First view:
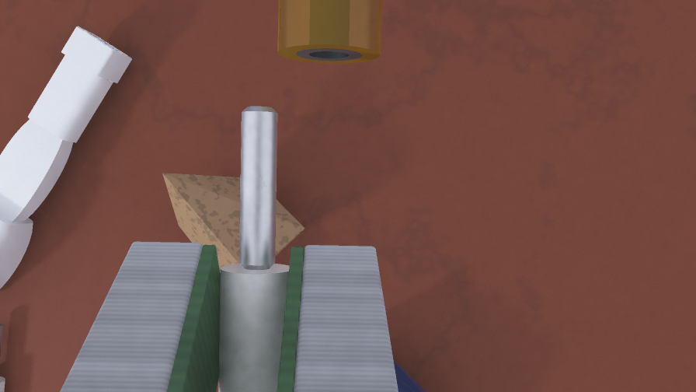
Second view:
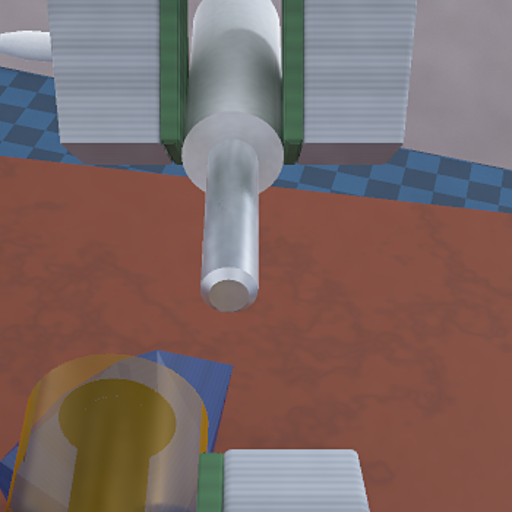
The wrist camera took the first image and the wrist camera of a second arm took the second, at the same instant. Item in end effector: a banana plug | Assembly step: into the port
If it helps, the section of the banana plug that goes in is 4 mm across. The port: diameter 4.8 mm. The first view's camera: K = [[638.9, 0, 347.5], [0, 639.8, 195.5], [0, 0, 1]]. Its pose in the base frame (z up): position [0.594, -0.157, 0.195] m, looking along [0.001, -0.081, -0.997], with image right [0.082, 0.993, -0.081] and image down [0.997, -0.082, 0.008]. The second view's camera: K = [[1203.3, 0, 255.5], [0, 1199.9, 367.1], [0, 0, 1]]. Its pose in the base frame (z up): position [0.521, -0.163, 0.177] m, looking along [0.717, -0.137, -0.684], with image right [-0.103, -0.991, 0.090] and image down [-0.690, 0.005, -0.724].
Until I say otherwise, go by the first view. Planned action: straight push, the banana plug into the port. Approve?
No. Shift the banana plug 8 mm right and 5 mm farther from the camera. Then slide it straight in.

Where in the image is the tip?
(259, 107)

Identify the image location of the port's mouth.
(328, 54)

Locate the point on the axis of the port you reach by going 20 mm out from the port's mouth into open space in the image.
(325, 221)

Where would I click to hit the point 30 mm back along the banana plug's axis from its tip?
(255, 373)

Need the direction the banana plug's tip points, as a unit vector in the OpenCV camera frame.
[0.02, -1.00, -0.04]

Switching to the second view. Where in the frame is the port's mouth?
(117, 422)

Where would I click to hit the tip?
(228, 295)

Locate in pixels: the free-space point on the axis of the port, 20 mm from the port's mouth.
(139, 247)

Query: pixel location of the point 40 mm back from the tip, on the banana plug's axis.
(236, 31)

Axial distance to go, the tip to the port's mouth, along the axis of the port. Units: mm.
7 mm

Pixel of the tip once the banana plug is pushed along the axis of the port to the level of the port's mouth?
(227, 362)

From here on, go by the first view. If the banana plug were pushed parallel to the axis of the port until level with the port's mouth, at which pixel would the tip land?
(260, 44)
